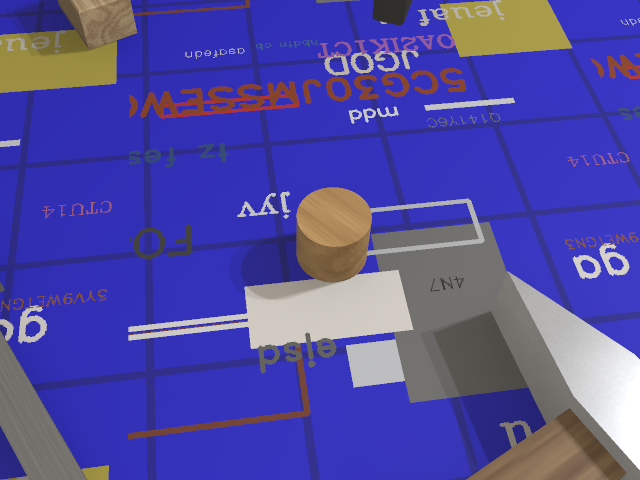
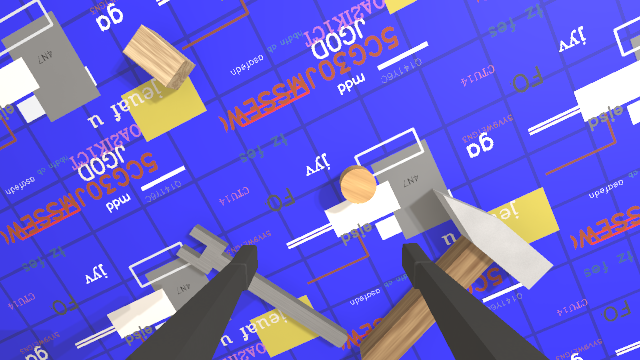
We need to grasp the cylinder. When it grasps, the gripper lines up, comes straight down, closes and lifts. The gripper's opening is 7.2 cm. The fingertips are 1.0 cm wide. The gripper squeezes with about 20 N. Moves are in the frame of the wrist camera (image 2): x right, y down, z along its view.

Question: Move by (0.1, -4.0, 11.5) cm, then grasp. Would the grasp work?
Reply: No

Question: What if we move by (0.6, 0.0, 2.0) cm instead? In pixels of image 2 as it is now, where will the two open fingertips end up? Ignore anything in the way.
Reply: (275, 248) and (404, 246)

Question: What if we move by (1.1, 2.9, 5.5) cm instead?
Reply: (290, 281) and (398, 280)

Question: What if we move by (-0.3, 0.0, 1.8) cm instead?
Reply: (257, 249) and (387, 247)

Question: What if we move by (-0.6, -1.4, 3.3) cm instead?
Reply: (257, 220) and (377, 219)
